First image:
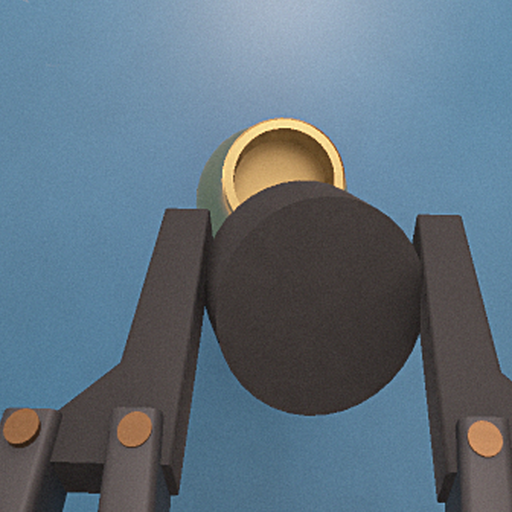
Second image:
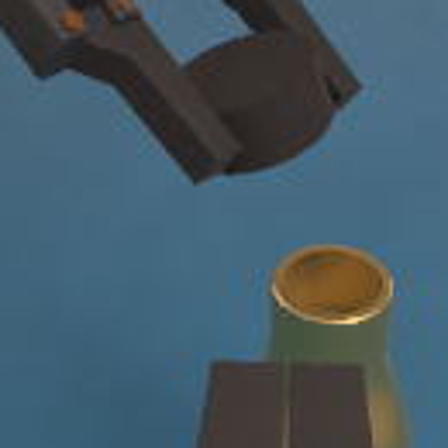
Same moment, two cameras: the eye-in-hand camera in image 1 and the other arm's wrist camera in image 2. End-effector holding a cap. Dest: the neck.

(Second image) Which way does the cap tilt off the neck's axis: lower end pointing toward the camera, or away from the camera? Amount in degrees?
toward, 1 deg
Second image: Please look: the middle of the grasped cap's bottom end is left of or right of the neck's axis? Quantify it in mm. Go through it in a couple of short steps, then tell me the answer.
Lower end at (261, 130), neck at (332, 281)
Gap along the axis ≈ 33.2 mm
Pushed straight on, it lands at (258, 245)
Its miss has a component of 75.6 px left
Scale that way ≈ 4.18 px/mm
Offset = 75.6 / 4.18 = 18.1 mm
Answer: left, 18.1 mm
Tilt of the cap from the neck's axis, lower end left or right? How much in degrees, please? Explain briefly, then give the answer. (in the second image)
Lower end at (261, 130)
10 mm back along its center line: (248, 94)
If it were straight, that would be at (262, 93)
The difference has a component of 14.1 px left
At about 4.43 px/mm, that's 14.1 / 4.43 = 3.2 mm
Its back end leans asin(3.2 / 10) = 19° that way, so its lower end points right
Answer: right, 19 deg
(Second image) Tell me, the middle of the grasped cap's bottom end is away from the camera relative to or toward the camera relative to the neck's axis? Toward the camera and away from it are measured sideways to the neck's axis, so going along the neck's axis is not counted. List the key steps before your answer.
Lower end at (261, 130), neck at (332, 281)
Gap along the axis ≈ 33.2 mm
Pushed straight on, it lands at (258, 245)
Its miss has a component of 31.8 px away from the camera
Scale that way ≈ 2.62 px/mm
Offset = 31.8 / 2.62 = 12.1 mm
Answer: away
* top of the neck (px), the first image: (284, 178)
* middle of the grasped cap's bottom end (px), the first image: (299, 276)
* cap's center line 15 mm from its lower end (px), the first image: (322, 303)
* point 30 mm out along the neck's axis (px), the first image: (294, 158)
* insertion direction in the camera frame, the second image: [-0.03, 0.86, 0.52]
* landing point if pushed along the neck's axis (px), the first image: (286, 275)
